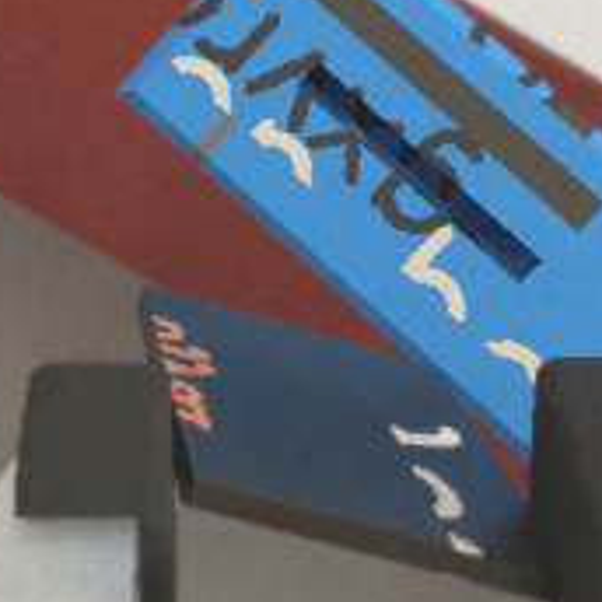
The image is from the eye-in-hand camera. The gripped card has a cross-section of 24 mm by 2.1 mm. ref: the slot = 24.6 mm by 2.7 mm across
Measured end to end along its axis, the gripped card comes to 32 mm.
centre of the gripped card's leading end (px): (287, 337)
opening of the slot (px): (418, 172)
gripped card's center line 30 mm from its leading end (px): (373, 526)
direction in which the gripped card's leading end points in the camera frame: [-0.04, -0.27, 0.96]
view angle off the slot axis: 6 degrees
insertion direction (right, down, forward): [0.20, -0.08, 0.98]
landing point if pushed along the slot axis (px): (299, 306)
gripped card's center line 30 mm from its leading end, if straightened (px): (251, 434)
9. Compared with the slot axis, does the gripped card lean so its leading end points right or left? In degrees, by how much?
left, 14 degrees
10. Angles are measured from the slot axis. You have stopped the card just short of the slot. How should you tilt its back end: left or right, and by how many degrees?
Left, 14°
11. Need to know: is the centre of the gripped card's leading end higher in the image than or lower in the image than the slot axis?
lower
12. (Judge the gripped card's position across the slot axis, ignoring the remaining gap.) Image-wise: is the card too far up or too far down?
Too far down
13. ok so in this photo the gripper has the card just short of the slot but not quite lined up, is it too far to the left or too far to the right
too far to the left
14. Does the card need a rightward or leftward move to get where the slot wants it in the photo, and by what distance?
Rightward, 9.6 mm
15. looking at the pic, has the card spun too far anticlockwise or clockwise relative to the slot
anticlockwise
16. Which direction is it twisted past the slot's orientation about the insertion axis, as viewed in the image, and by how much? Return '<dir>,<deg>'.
counterclockwise,23
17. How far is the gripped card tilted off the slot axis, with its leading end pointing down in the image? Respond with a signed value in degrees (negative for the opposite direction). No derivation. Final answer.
-11
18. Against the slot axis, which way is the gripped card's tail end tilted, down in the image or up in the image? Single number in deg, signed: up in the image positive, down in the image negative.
-11
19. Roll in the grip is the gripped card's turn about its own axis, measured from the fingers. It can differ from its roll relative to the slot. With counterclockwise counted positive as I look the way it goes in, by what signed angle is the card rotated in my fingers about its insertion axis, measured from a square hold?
-20°
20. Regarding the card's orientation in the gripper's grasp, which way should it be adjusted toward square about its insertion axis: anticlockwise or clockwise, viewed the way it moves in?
Anticlockwise
